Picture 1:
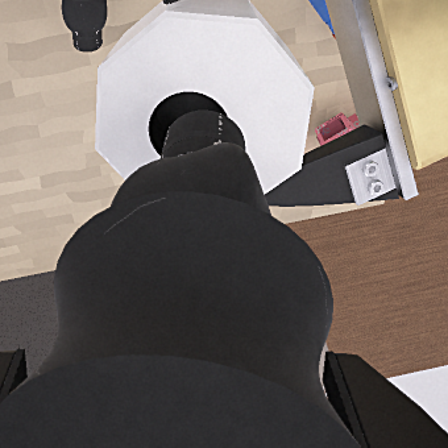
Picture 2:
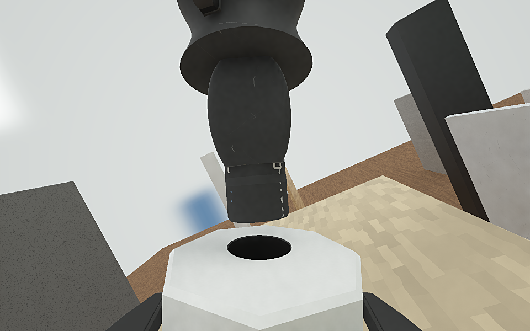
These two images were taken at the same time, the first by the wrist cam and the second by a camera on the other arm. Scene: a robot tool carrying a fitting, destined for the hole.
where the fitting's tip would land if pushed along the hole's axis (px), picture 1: (205, 126)

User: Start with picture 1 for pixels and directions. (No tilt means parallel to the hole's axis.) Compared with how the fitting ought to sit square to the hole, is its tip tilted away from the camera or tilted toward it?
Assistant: Toward it

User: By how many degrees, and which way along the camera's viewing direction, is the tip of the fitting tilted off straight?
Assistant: 6° toward the camera
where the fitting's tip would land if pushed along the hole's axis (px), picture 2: (258, 250)

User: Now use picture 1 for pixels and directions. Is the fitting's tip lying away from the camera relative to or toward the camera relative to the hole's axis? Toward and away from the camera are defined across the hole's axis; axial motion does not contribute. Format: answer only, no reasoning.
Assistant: toward

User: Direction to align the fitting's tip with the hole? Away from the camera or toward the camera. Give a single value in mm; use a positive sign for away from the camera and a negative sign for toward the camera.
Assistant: 2
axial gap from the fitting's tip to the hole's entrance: 12 mm
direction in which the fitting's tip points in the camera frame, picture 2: [0.08, 0.99, -0.08]
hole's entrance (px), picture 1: (189, 130)
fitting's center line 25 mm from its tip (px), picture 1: (199, 200)
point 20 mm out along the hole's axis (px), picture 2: (259, 194)
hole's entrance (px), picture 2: (259, 245)
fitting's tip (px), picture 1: (205, 143)
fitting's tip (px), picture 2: (258, 217)
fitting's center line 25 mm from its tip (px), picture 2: (253, 150)
